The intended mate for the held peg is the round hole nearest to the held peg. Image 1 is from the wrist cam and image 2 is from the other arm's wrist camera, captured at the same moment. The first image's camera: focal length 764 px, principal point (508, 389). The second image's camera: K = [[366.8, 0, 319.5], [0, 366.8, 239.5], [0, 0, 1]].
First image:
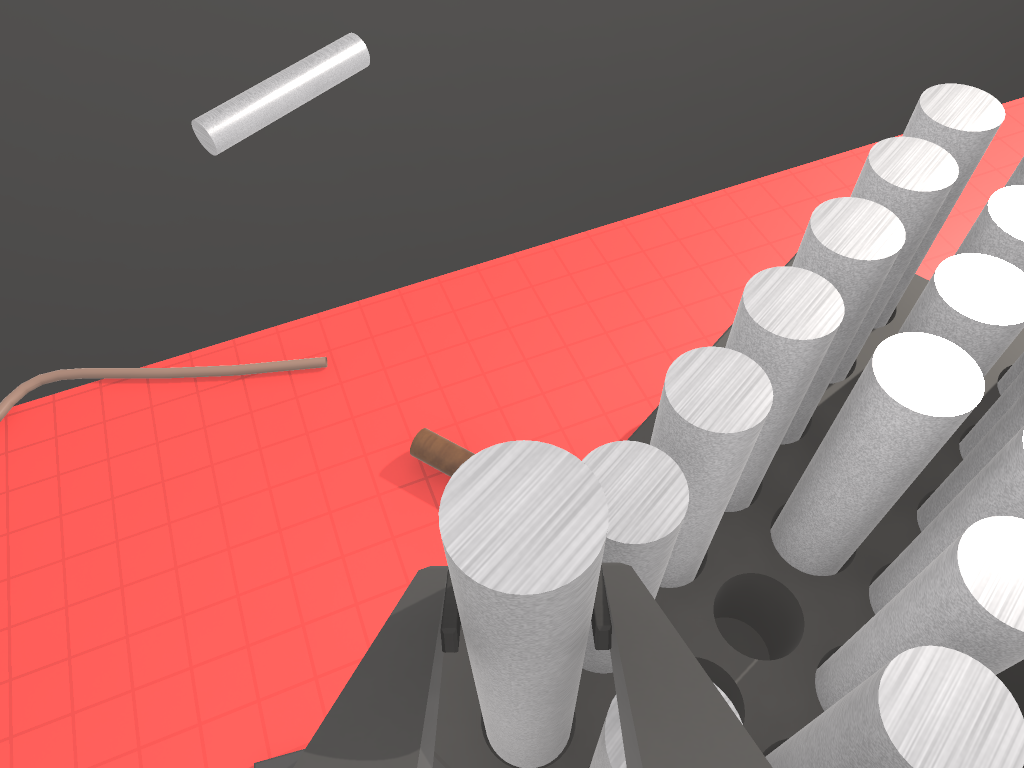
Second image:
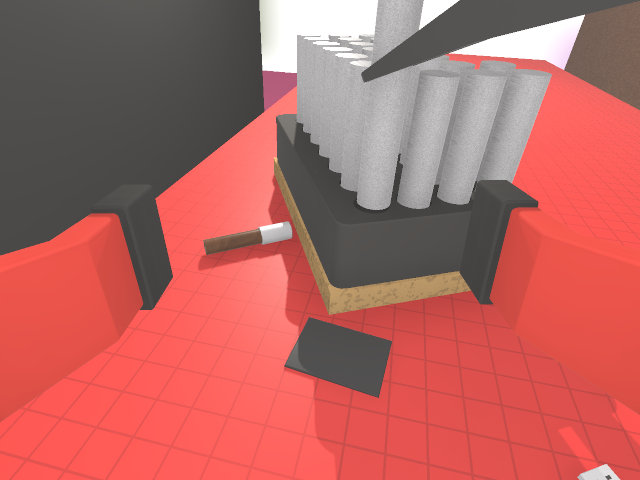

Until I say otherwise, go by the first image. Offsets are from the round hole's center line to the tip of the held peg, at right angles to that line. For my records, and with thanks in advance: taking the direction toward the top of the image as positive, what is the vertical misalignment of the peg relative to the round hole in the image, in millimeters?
-1.0 mm

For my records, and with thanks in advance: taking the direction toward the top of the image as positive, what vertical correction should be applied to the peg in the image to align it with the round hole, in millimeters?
+1.0 mm

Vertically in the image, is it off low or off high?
Low
